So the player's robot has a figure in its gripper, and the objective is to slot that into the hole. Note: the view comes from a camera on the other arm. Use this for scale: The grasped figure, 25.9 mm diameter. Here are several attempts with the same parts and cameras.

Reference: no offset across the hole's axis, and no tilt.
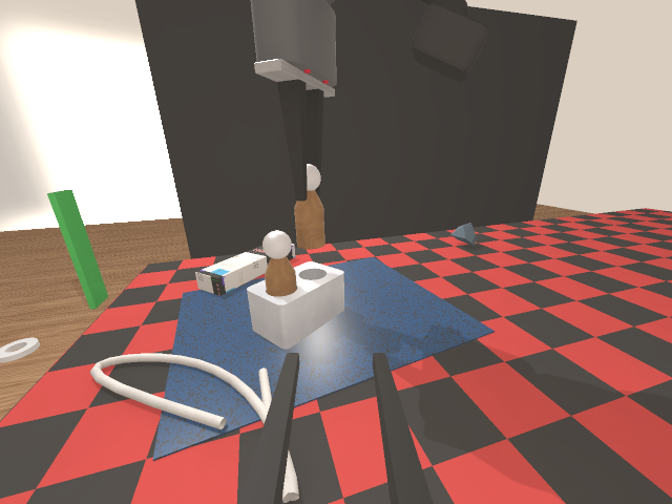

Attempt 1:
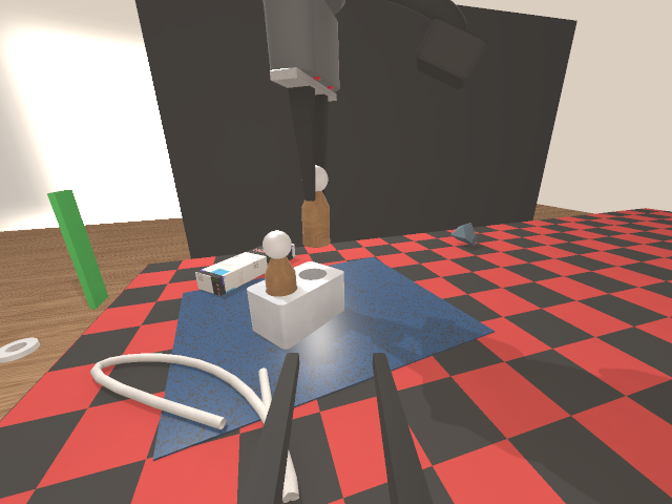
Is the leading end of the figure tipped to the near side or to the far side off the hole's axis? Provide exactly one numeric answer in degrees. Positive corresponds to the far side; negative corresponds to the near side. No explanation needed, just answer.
0

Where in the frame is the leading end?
(316, 243)

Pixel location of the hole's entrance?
(312, 274)

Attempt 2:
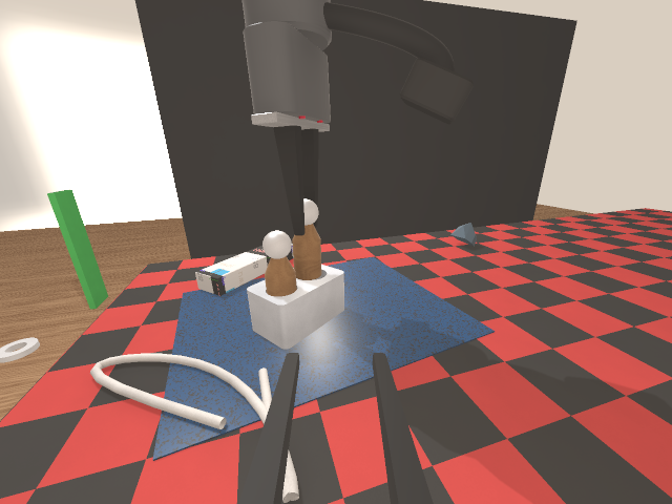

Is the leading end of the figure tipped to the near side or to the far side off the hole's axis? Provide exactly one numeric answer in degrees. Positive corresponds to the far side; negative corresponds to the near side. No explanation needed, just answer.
0

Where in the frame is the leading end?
(308, 274)

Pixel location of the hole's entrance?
(312, 274)

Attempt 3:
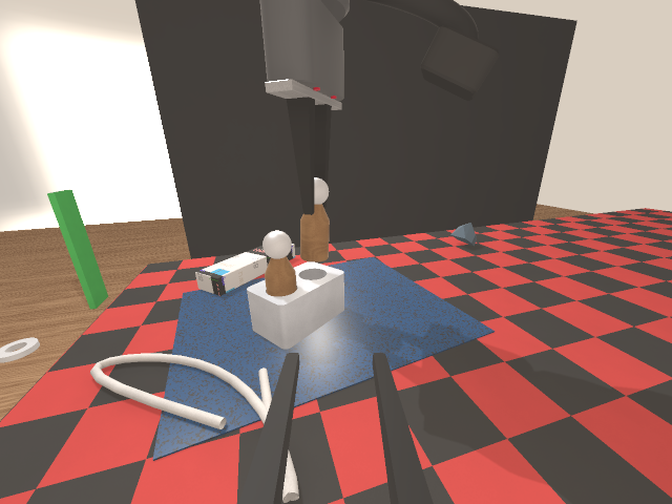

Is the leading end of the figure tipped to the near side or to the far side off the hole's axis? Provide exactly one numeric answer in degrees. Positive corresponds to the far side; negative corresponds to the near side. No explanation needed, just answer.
-1

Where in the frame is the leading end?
(314, 257)

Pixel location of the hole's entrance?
(312, 274)

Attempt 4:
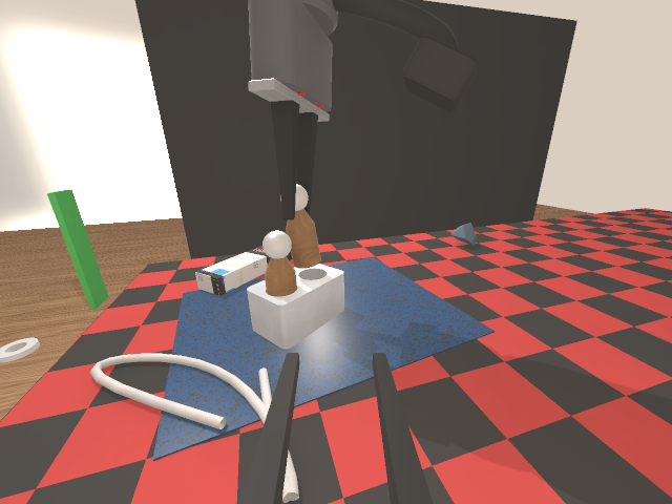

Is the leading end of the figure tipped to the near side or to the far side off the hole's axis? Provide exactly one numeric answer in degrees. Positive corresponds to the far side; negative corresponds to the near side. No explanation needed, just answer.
1

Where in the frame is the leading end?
(307, 262)

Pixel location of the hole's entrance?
(312, 274)

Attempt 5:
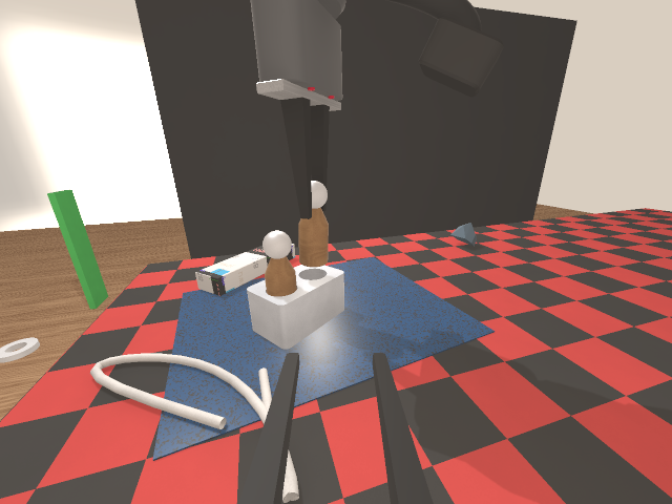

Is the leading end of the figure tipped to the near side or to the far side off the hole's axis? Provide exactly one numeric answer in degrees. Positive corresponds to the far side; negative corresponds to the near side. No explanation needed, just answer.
2

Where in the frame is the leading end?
(313, 261)

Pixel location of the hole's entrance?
(312, 274)

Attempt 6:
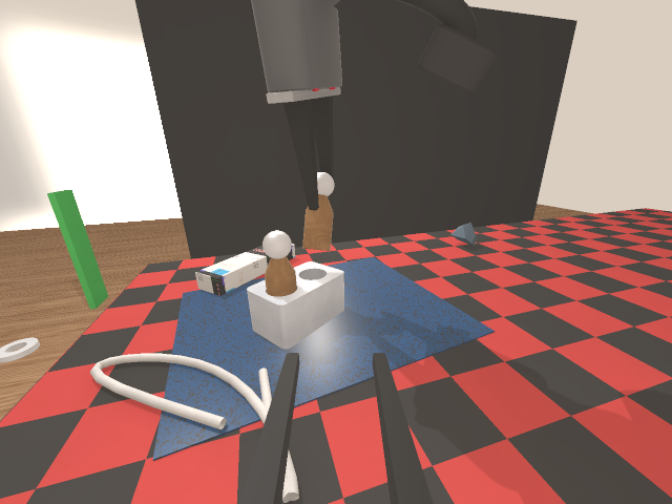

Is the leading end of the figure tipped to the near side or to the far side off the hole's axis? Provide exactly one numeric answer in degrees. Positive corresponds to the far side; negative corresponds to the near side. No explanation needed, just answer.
-19

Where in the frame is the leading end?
(316, 249)

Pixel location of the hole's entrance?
(312, 274)
